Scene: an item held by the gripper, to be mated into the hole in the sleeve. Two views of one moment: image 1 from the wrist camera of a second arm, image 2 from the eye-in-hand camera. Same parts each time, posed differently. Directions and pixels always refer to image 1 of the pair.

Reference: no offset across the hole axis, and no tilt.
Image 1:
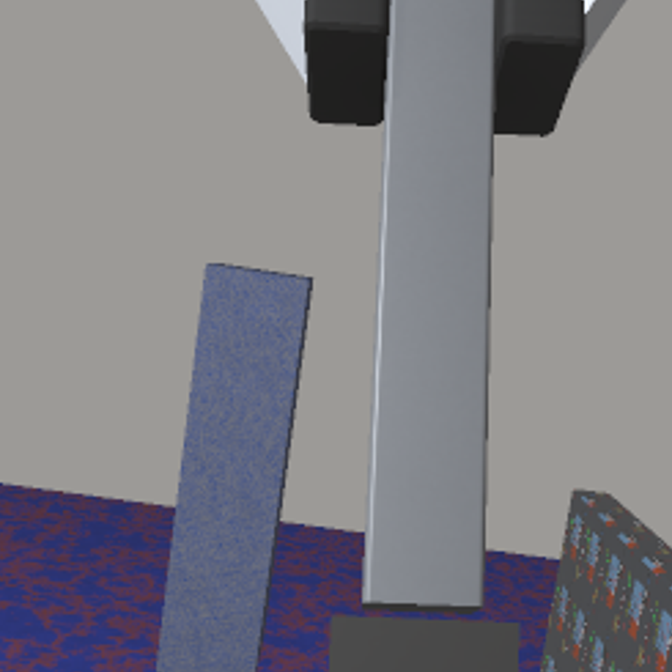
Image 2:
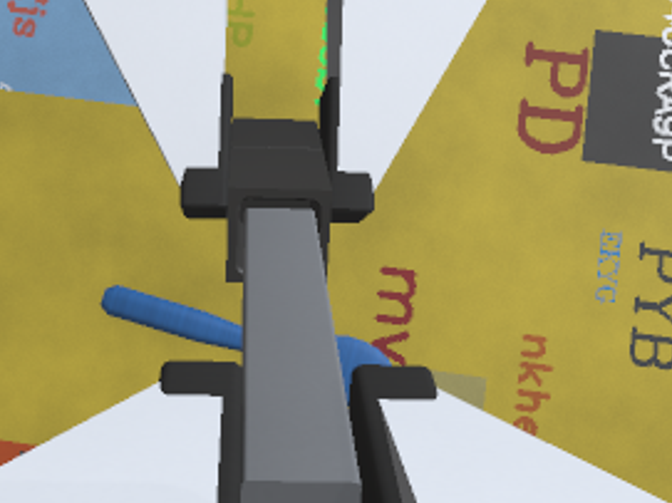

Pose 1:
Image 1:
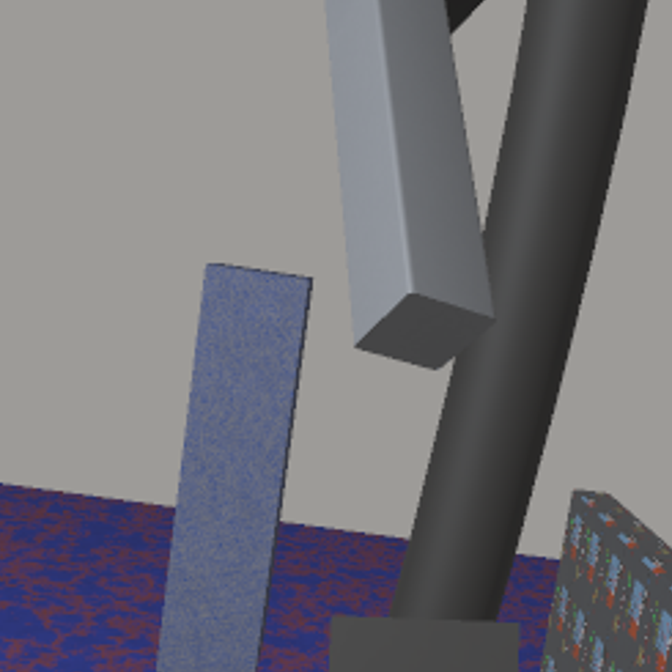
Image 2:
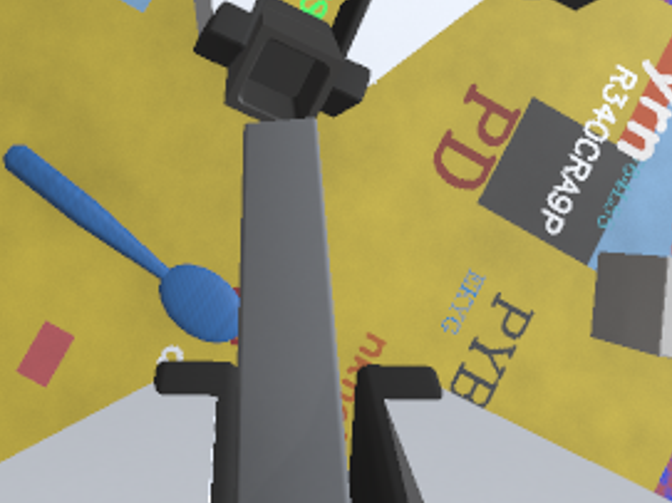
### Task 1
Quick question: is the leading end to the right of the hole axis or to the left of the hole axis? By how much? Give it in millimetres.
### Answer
0 mm
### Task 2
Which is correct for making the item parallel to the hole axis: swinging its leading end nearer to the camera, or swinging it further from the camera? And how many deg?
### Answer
15° further
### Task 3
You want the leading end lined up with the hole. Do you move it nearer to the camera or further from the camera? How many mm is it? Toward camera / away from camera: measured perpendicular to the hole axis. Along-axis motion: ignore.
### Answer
3 mm nearer
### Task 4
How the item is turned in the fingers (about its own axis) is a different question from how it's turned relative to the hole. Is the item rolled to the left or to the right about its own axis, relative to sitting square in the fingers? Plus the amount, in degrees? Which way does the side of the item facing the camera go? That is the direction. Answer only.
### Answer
8° right
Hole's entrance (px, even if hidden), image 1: x=419, y=624
